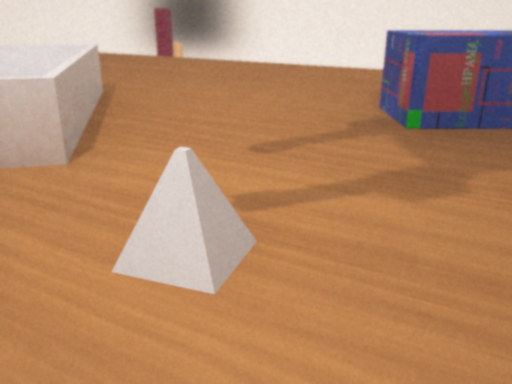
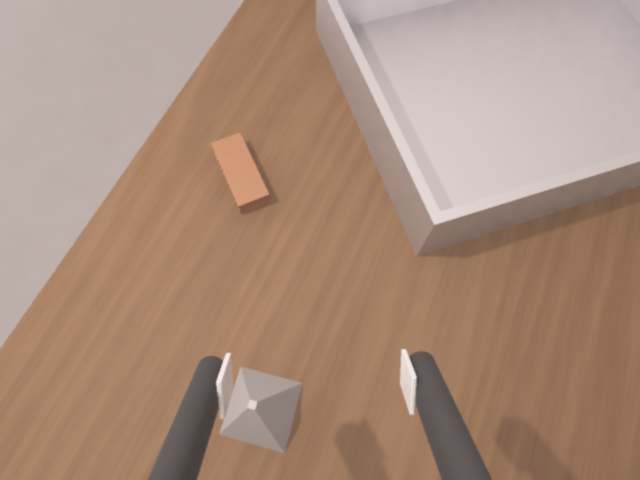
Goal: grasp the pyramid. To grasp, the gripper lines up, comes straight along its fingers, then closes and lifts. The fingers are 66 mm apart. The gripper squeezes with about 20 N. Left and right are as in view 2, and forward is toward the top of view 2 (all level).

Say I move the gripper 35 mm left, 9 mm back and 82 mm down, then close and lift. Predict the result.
It's held firmly, and lifts cleanly.

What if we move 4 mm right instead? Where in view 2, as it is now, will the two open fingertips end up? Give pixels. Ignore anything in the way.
(242, 370) and (411, 366)

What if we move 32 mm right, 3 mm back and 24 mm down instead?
(314, 383) and (464, 379)

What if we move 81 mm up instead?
(168, 325) and (461, 319)

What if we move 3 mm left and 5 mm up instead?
(222, 368) and (394, 364)
